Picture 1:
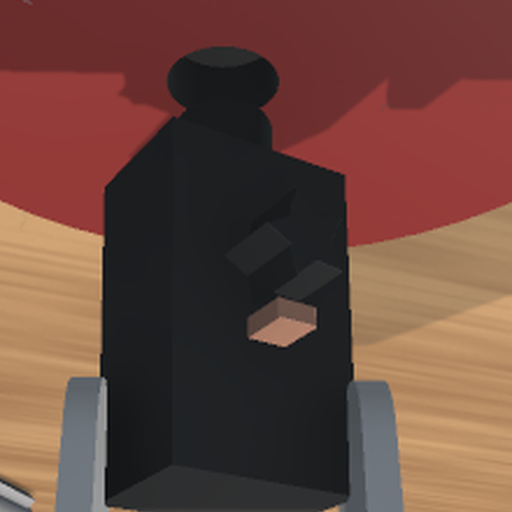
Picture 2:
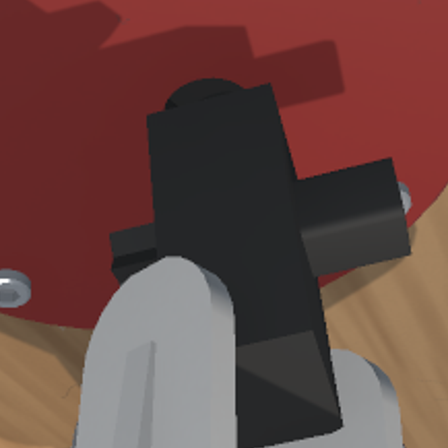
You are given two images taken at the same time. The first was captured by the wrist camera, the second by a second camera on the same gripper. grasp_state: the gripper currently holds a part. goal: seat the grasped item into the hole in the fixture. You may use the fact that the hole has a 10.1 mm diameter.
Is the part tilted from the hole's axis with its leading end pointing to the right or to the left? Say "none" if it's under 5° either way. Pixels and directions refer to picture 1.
none
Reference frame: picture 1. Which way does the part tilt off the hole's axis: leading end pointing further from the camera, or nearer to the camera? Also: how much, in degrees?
nearer, 1°
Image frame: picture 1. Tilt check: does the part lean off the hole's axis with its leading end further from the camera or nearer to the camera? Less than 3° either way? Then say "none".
none
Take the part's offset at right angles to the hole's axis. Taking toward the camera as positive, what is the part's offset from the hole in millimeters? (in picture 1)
-2.1 mm
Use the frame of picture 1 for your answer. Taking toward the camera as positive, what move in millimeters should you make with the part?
2.1 mm
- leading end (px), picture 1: [223, 126]
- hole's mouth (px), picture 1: [222, 83]
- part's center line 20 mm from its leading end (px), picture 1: [225, 330]
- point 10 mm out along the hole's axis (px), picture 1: [222, 180]
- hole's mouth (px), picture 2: [209, 113]
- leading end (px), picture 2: [224, 122]
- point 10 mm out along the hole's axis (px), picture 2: [216, 181]
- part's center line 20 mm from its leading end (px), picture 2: [243, 267]
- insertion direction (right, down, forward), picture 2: [-0.09, -0.86, 0.51]
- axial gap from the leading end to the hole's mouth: 3.0 mm
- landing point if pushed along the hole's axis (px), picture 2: [222, 102]
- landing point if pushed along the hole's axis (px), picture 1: [223, 97]
